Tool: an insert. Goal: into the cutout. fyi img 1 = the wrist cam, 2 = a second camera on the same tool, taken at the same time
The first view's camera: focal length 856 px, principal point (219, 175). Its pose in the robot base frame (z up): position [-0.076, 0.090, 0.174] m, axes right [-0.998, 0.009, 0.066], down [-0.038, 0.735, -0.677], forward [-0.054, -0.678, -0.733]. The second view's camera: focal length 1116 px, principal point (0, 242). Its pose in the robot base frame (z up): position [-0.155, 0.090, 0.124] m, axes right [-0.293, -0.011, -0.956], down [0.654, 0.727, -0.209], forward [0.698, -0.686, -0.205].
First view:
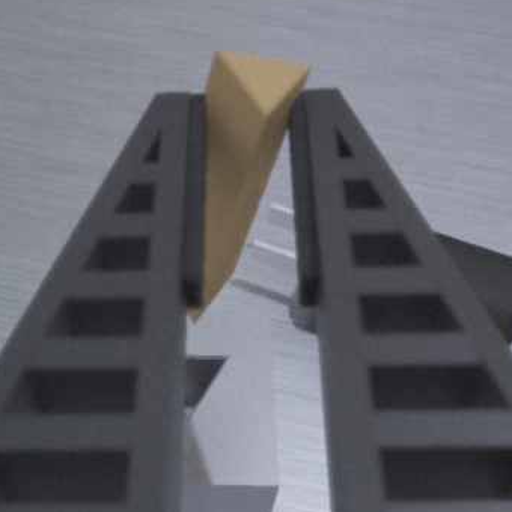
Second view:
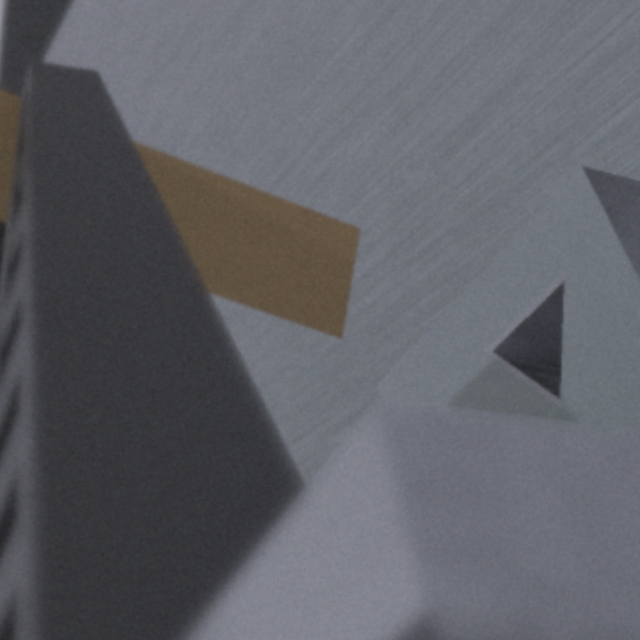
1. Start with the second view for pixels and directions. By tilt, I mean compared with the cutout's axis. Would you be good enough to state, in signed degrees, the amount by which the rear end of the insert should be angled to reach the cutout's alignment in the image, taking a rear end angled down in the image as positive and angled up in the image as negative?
+6°
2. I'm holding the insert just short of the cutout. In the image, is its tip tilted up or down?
Down
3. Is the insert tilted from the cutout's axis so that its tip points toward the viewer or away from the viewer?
away
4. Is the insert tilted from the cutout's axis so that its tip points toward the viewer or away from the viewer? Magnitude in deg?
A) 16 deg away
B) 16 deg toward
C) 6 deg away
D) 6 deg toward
C
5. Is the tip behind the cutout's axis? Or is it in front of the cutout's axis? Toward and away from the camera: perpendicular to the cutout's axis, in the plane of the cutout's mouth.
behind
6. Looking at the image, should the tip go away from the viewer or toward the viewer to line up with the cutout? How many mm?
1.1 mm toward
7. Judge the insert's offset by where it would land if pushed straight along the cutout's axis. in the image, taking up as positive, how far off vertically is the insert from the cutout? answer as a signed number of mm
+1.0 mm
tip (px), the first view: (195, 288)
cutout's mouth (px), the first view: (188, 376)
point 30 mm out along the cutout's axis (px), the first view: (196, 273)
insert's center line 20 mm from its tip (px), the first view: (222, 204)
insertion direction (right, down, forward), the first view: [-0.07, 0.68, 0.73]
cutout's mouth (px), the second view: (534, 342)
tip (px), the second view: (332, 287)
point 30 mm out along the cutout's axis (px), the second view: (285, 287)
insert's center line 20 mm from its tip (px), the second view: (169, 228)
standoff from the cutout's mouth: 24.2 mm
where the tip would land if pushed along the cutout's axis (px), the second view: (529, 332)
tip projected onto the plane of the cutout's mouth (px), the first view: (188, 368)
